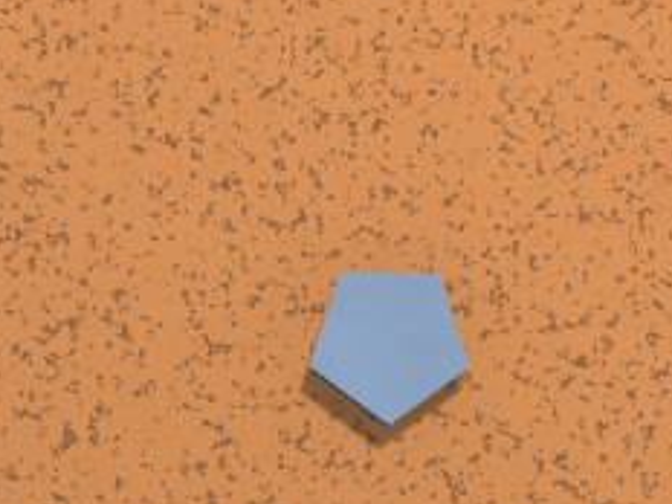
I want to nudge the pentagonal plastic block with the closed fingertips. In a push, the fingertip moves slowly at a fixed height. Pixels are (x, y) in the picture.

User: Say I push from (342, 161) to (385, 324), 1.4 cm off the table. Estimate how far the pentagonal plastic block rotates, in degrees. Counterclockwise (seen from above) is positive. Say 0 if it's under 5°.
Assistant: 0
